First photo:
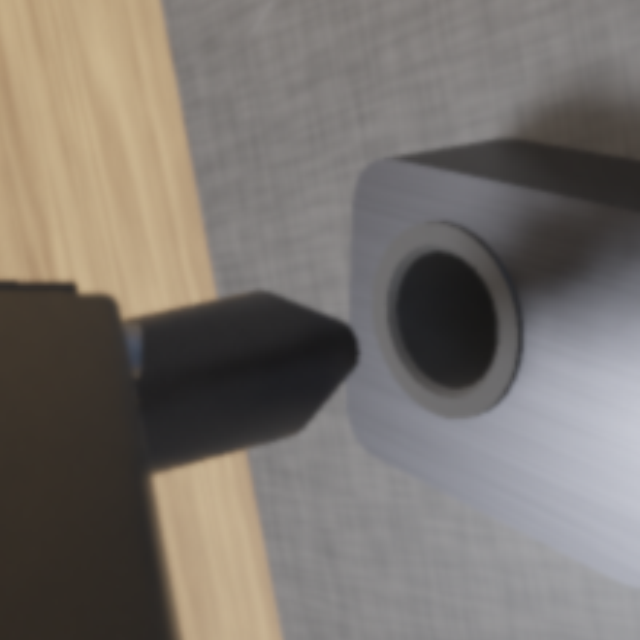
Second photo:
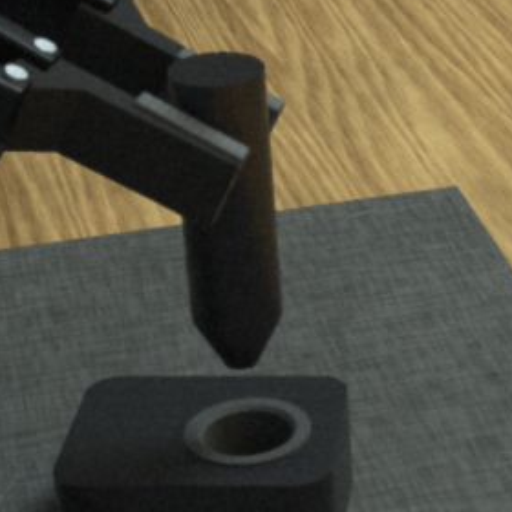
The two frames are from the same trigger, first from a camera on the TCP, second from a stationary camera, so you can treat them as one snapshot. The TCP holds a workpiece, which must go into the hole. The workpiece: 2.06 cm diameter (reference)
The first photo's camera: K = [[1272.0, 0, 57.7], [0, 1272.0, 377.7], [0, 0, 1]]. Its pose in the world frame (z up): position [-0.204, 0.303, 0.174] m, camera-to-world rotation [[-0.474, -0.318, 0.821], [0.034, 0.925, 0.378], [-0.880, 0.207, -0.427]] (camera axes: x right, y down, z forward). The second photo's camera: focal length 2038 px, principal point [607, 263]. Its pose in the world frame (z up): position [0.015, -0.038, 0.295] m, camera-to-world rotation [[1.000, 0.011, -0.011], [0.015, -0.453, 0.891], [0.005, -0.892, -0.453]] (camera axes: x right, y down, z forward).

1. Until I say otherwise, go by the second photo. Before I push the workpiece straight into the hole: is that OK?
Yes. It's lined up and straight, so push it straight in.
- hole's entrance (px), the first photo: [439, 321]
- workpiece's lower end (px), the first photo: [341, 346]
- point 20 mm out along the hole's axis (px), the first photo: [332, 348]
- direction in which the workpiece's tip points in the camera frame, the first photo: [0.88, -0.21, 0.43]
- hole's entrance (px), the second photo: [247, 429]
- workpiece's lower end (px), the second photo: [241, 361]
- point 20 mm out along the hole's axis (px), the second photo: [240, 355]
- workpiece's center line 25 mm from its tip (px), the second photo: [233, 264]
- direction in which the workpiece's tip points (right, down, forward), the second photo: [-0.01, 0.89, 0.45]
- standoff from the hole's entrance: 18 mm
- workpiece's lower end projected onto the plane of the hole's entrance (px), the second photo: [247, 429]
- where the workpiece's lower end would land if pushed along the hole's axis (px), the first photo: [440, 321]
